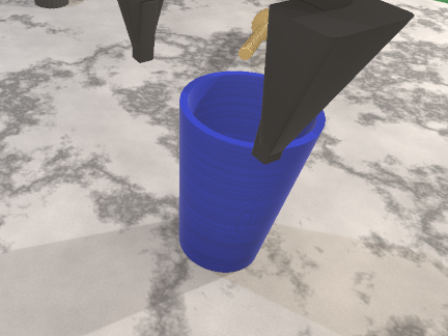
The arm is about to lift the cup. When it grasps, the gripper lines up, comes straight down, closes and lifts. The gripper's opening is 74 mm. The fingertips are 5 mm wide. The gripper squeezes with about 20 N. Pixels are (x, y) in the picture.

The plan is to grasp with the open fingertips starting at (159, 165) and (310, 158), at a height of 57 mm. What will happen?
It's held firmly, and lifts cleanly.
